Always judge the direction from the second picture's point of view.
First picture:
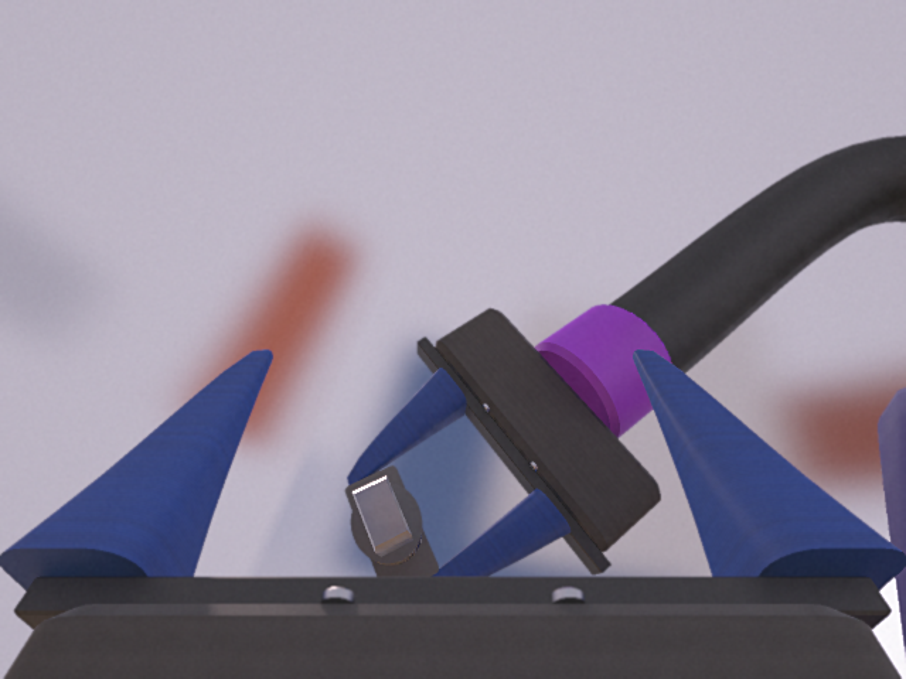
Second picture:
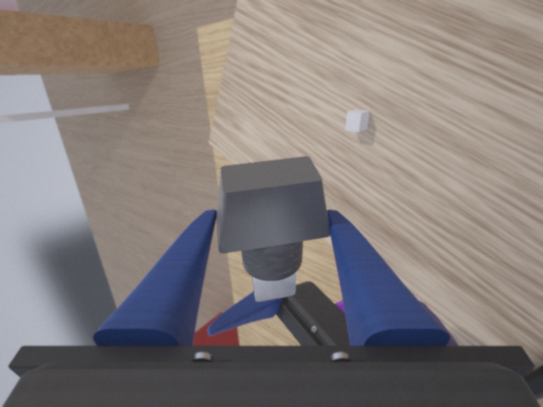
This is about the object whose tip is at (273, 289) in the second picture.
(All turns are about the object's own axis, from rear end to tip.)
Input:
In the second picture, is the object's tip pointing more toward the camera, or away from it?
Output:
Away
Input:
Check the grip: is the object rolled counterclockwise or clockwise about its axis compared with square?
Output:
Counterclockwise
